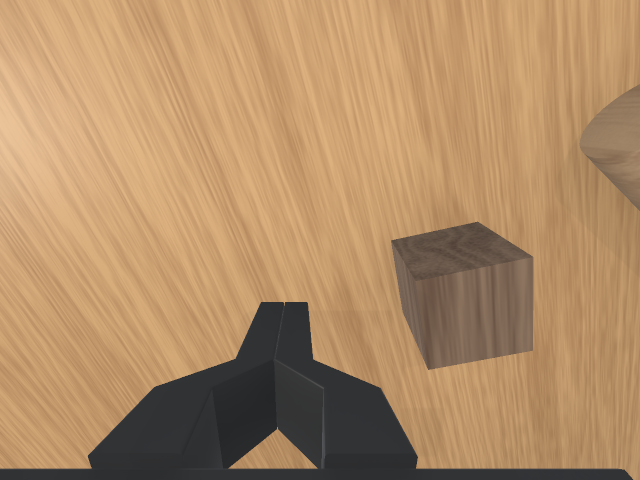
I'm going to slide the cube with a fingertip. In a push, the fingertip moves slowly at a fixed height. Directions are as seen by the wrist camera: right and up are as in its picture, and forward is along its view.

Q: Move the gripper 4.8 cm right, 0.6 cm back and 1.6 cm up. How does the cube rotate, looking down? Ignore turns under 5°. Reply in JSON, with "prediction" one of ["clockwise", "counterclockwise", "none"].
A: {"prediction": "clockwise"}

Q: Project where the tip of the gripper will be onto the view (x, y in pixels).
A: (437, 287)

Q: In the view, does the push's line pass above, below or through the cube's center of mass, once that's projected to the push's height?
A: Above it

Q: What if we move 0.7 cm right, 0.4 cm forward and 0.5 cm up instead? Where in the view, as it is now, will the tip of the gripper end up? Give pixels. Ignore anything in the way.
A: (305, 314)

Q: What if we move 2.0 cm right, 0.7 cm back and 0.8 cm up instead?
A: (348, 314)
